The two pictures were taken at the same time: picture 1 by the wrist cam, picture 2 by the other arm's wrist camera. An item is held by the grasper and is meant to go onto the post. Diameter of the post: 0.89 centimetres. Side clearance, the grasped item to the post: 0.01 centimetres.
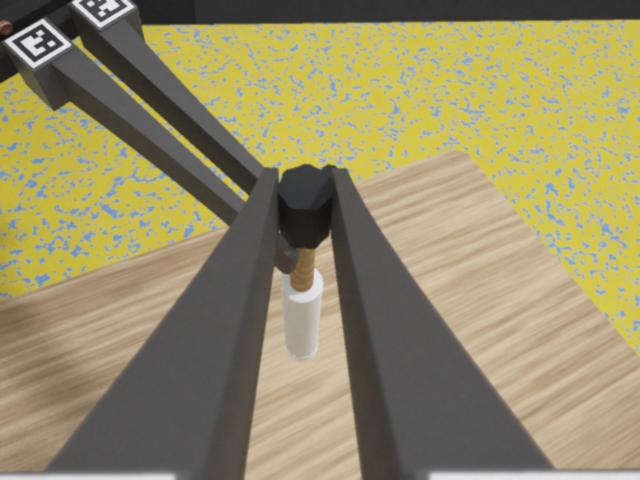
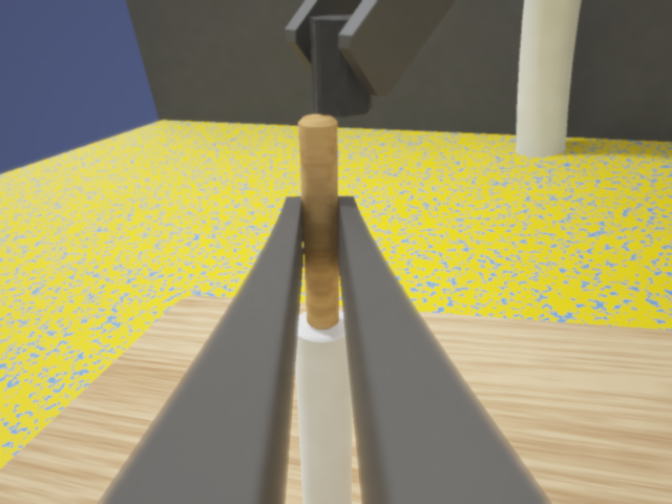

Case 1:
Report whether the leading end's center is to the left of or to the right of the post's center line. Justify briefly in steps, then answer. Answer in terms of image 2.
Leading end at [342, 110], post at [317, 117]
Gap along the axis ≈ 0.2 mm
Pushed straight on, it lands at [342, 111]
Its miss has a component of 24.8 px right
Scale that way ≈ 4.33 px/mm
Offset = 24.8 / 4.33 = 5.7 mm
=> right

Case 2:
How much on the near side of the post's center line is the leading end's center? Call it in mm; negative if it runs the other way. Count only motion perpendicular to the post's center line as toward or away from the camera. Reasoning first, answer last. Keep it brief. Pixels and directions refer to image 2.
Image 2: leading end at [342, 110], post at [317, 117]
Image 1: leading end at [305, 228], post at [302, 203]
Let g be the gap along the axis, d the offset away from image 2's camera, and s the offset to the right in image 2
s ≈ 5.7 mm
In image 2 it looks 1.6 mm out along the axis: 0.97 g + 0.23 d - 0.01 s = 1.6
In image 1 it looks 0.7 mm across the axis (right is positive): 0.73 d - 0.69 s = 0.7
Solving: g = 0.2 mm, d = 6.3 mm
=> -6.3

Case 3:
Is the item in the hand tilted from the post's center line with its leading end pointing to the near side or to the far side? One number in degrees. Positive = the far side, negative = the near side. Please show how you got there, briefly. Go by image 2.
If it were straight, the item would be seen about 78° from end-on
It's seen about 77° from end-on
Its back end leans 78 - 77 = 1° to the near side, so its leading end points to the far side
=> 1
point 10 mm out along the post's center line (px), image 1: [302, 182]
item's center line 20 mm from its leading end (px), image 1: [305, 187]
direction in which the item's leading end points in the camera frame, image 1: [-0.03, 0.49, 0.87]
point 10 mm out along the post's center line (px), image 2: [316, 71]
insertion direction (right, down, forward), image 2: [0.01, 0.89, 0.45]
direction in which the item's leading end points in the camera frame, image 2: [0.02, 0.89, 0.46]
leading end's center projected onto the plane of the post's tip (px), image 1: [304, 229]
